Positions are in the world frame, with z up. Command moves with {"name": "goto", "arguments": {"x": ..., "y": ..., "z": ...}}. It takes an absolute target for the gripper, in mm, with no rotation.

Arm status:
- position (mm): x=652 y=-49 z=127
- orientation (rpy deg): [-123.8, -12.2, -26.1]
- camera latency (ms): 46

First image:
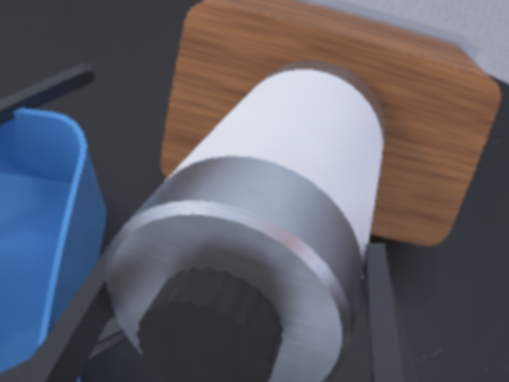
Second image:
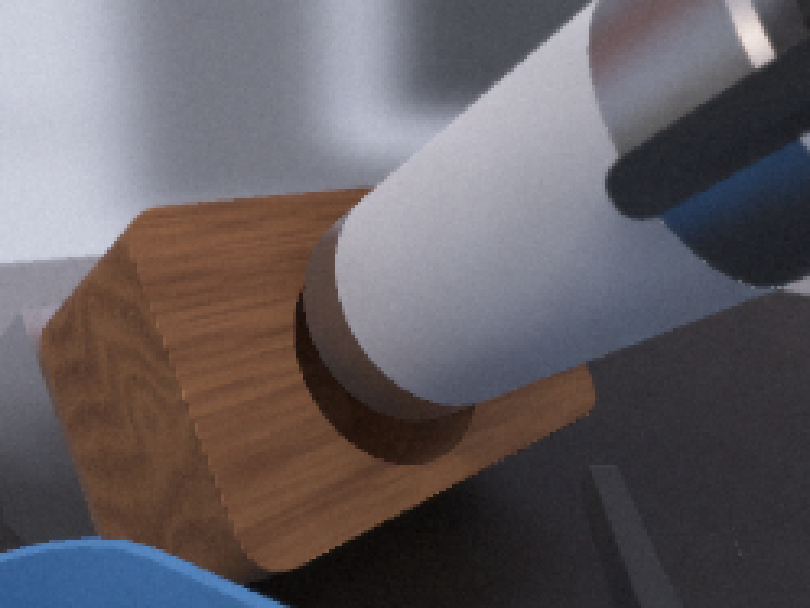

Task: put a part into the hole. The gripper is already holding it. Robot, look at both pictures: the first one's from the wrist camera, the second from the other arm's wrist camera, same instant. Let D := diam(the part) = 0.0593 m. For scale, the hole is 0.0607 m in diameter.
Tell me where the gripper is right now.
x=652 y=-49 z=127
